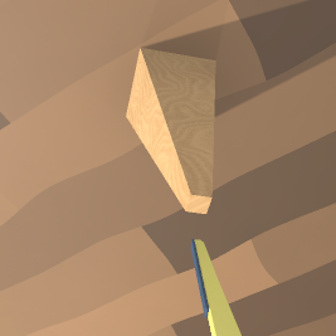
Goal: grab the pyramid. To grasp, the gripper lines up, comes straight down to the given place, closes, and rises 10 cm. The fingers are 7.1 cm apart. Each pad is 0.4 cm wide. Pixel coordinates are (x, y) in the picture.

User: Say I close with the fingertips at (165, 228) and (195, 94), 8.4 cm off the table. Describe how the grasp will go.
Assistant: It's held firmly, and lifts cleanly.
